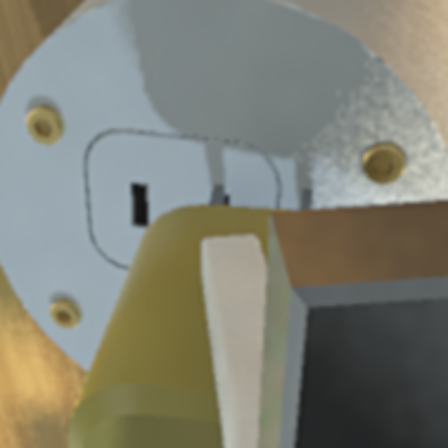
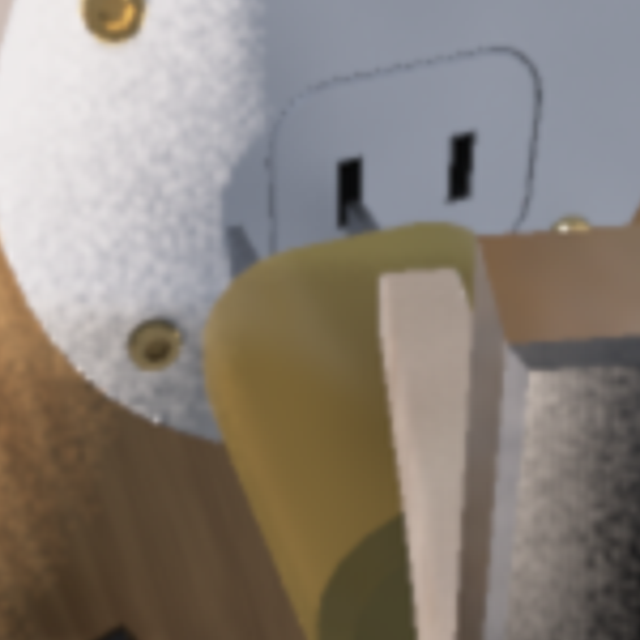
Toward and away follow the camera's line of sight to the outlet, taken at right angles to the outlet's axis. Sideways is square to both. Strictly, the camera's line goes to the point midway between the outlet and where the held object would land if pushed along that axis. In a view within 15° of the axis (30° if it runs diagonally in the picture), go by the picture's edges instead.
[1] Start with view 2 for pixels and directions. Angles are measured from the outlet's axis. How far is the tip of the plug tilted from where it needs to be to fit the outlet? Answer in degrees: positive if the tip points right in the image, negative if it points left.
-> +4°
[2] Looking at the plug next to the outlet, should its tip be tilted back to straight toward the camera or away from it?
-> Its tip should be tilted back toward the camera.
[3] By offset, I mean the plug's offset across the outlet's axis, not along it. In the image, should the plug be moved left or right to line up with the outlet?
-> Right
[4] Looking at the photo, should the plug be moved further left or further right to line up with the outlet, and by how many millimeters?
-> Further right, 12.4 mm
